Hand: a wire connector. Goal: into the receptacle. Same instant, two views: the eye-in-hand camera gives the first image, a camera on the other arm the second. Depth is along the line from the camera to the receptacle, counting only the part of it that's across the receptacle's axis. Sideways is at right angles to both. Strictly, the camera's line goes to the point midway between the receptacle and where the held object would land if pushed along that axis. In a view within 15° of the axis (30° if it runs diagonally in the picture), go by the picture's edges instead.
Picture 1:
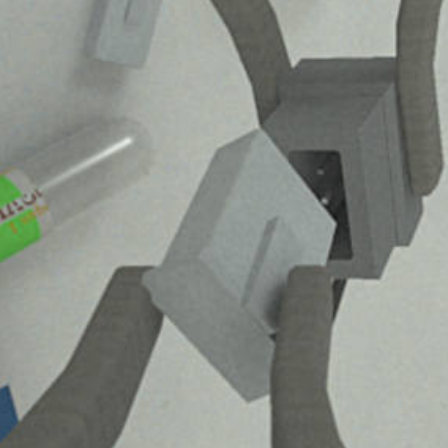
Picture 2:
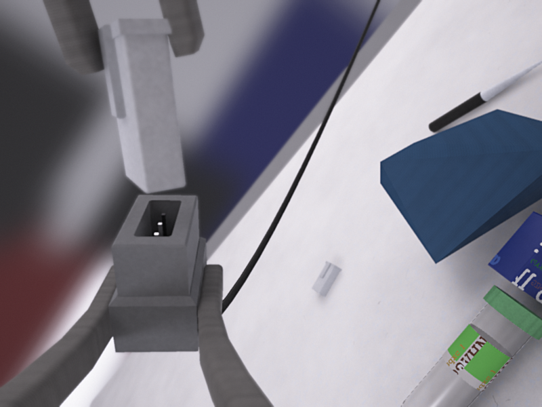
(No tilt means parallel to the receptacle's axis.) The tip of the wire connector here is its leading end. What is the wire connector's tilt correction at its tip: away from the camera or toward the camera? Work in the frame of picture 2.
The tip needs 10° away from the camera.

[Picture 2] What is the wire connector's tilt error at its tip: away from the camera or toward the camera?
The tip is off by 10° toward the camera.

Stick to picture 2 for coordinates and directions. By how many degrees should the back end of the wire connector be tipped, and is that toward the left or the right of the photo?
3°, toward the right.

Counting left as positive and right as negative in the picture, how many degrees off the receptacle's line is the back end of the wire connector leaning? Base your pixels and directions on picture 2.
3°

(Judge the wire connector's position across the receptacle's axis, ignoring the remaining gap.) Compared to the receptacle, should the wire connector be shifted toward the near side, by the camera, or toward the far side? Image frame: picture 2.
Toward the far side, 7.9 mm.
